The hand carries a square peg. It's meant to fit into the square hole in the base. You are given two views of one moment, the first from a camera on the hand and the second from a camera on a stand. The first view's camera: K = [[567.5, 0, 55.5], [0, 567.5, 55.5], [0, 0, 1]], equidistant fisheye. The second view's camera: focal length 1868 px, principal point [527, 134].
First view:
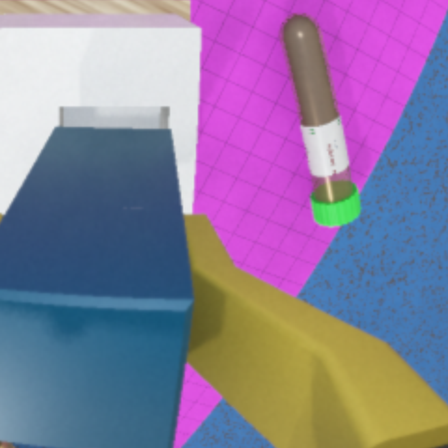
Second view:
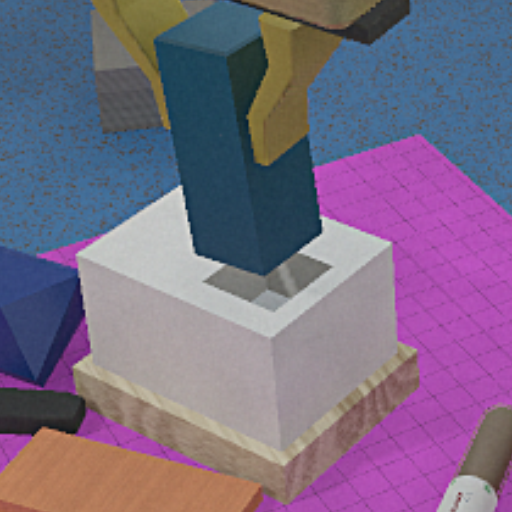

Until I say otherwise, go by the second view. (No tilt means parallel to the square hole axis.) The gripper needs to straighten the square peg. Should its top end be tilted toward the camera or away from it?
toward
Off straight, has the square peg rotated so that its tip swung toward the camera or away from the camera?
Toward the camera
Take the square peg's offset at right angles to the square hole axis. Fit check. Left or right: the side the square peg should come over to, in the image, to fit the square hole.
Right
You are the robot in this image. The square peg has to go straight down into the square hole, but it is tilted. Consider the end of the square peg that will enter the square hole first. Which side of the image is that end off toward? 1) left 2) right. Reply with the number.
2
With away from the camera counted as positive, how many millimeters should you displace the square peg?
1 mm
